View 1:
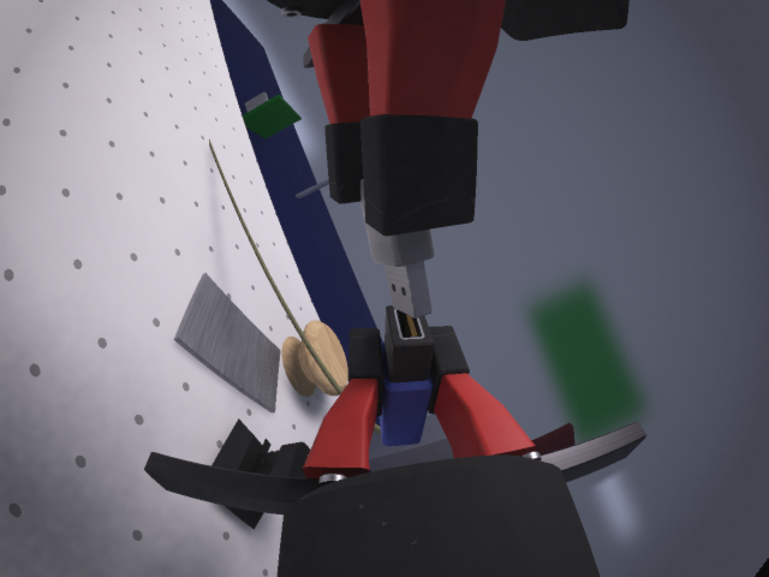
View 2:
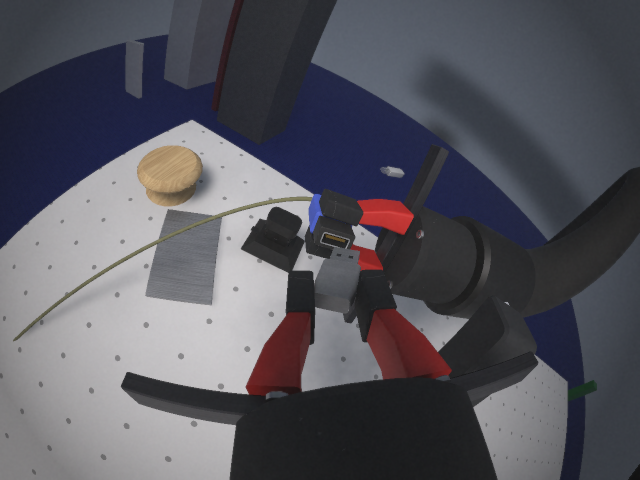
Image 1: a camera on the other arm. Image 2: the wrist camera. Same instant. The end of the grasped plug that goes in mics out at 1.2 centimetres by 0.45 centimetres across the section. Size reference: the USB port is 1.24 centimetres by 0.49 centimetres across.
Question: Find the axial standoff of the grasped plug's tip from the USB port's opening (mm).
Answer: 7.2 mm
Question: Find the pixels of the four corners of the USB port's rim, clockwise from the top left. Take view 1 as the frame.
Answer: (395, 309), (413, 309), (422, 336), (402, 338)
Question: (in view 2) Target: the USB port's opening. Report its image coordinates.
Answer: (335, 241)
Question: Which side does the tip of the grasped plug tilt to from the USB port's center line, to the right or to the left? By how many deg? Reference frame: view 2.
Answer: right, 20°
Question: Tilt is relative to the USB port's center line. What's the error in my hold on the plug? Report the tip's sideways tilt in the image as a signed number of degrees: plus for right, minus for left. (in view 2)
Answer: 20°
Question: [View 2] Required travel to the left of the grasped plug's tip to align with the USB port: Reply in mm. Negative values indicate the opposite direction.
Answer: 3.7
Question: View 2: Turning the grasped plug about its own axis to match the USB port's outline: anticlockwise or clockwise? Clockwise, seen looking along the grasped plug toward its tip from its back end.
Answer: clockwise
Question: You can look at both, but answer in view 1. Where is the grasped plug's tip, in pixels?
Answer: (411, 310)
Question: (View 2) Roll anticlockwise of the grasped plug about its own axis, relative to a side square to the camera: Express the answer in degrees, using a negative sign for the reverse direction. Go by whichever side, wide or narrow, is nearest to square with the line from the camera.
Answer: 9
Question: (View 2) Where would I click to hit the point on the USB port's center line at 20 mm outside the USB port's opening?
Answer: (341, 265)
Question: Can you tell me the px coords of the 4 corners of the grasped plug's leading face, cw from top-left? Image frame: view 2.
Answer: (334, 246), (360, 250), (359, 258), (333, 254)
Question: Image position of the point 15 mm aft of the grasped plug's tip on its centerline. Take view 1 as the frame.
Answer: (399, 246)
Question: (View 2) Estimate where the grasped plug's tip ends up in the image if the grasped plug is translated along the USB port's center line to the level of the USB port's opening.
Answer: (344, 244)
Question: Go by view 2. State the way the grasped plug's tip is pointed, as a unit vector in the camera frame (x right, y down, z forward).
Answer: [0.29, -0.51, 0.81]
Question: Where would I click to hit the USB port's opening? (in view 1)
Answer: (408, 322)
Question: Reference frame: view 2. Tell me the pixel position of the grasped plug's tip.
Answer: (346, 252)
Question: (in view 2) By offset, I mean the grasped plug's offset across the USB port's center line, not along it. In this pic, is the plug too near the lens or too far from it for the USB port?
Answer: Too far
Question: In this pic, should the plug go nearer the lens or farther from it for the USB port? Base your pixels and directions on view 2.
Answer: Nearer
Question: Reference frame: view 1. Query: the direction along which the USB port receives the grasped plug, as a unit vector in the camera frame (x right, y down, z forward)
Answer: [-0.01, 0.89, 0.46]
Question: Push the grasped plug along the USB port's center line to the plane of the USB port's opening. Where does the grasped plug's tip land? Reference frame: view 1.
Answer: (409, 334)
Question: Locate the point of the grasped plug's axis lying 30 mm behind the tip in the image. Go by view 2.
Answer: (331, 300)
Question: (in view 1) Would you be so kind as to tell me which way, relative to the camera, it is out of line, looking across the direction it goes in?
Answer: Toward the camera
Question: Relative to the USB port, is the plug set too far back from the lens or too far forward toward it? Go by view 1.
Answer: Too far forward toward the lens, 5.0 mm.
